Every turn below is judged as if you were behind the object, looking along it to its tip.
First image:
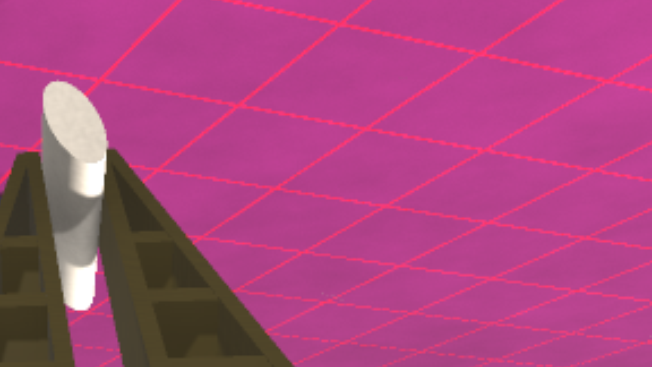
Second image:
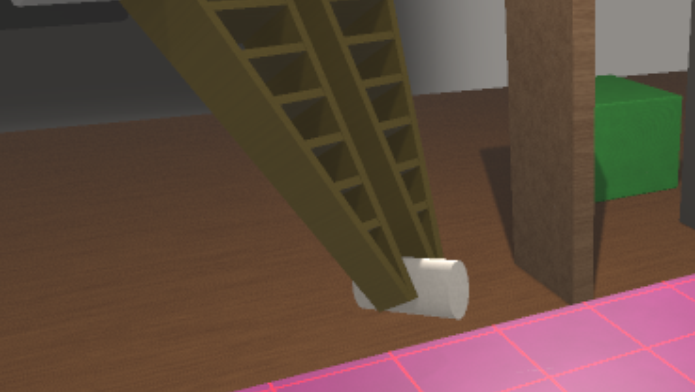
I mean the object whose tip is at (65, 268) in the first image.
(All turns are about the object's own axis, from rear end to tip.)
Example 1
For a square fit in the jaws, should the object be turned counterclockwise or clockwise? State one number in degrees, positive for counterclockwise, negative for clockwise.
-15
